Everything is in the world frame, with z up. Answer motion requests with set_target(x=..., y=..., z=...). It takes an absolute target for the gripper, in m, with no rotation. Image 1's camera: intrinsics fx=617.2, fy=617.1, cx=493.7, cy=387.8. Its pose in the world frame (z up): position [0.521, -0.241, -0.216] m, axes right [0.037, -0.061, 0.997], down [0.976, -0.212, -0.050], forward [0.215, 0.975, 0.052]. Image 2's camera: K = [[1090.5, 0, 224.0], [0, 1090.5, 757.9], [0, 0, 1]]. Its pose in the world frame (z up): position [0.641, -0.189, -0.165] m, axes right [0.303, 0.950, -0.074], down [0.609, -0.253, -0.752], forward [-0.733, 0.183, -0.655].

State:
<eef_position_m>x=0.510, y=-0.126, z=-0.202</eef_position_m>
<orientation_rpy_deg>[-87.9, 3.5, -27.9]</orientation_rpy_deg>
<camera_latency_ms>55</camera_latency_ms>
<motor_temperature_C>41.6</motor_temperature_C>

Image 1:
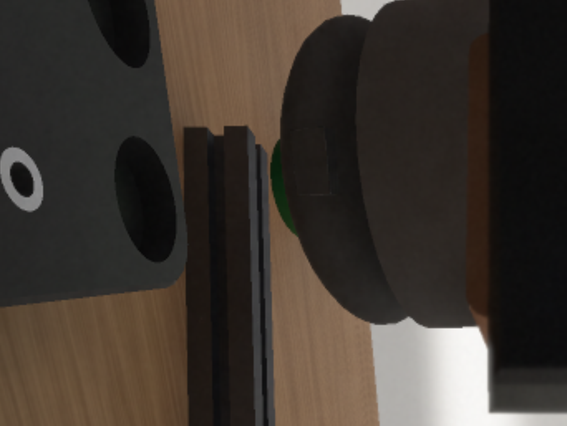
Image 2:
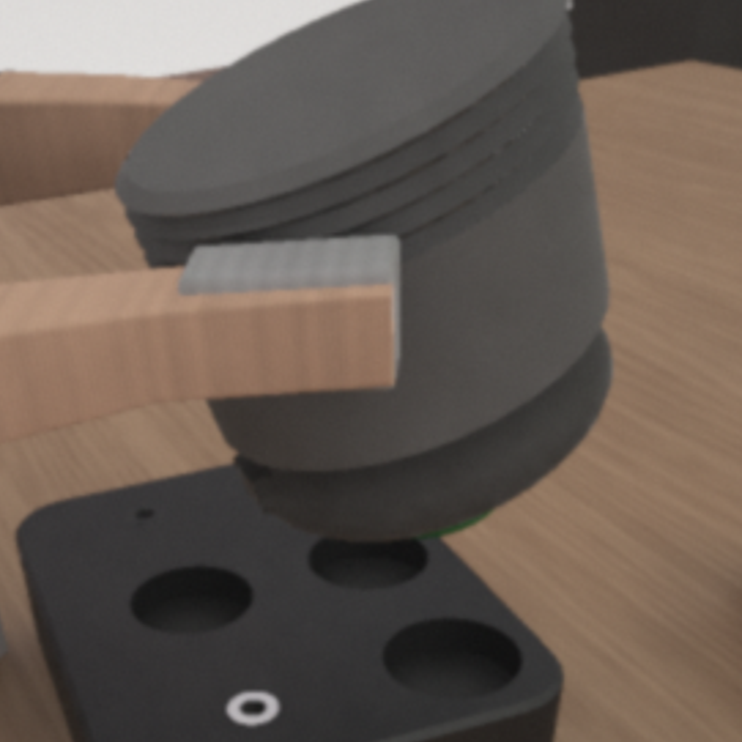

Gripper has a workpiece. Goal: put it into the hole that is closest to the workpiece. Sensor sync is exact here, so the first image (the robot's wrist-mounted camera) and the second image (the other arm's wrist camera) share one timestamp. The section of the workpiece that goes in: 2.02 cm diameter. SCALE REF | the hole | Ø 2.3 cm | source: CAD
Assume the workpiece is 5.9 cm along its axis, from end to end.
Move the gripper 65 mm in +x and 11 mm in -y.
set_target(x=0.575, y=-0.137, z=-0.202)

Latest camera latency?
55 ms

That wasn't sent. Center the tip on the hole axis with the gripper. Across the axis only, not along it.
set_target(x=0.511, y=-0.123, z=-0.202)
